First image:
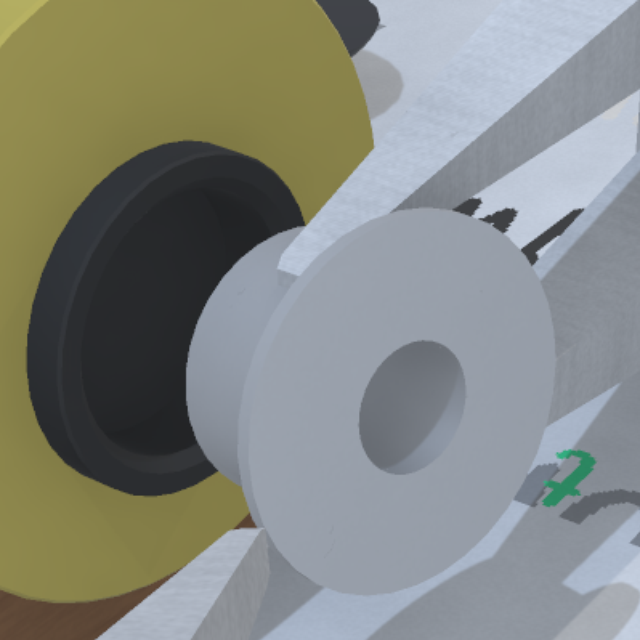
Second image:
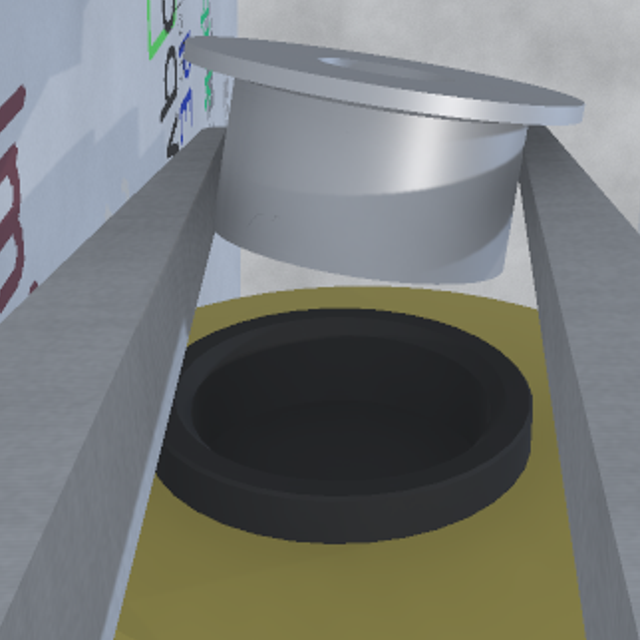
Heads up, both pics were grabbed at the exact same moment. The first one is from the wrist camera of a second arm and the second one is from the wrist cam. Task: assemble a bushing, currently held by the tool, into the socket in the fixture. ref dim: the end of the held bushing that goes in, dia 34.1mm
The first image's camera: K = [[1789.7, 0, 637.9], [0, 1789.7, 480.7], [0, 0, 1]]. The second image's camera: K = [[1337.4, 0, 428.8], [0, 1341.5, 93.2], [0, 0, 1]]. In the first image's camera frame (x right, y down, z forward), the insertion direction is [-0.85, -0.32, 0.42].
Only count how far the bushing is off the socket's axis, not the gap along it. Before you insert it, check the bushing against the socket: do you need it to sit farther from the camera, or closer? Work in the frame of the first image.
Farther
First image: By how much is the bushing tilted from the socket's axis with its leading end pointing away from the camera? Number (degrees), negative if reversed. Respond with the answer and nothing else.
+13
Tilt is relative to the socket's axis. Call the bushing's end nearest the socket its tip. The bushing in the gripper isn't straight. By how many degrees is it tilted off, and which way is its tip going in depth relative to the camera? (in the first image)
13°, tip away from the camera
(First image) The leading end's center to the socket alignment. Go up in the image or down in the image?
down
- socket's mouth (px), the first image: x=196, y=328
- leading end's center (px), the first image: x=304, y=361
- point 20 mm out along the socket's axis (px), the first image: x=318, y=374
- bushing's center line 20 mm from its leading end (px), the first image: x=410, y=406
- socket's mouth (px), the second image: x=341, y=389
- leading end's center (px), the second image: x=358, y=243
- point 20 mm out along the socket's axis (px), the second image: x=344, y=233
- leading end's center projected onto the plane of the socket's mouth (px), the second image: x=356, y=387
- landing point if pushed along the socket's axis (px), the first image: x=191, y=319
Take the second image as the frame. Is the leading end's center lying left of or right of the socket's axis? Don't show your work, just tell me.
right
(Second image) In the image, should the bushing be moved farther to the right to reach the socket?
No
